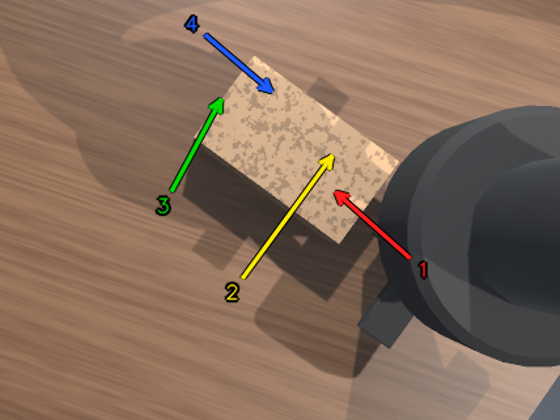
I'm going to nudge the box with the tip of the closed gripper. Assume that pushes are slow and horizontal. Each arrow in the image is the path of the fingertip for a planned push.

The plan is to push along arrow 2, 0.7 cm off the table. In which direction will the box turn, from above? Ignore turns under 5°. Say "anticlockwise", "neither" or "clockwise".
anticlockwise
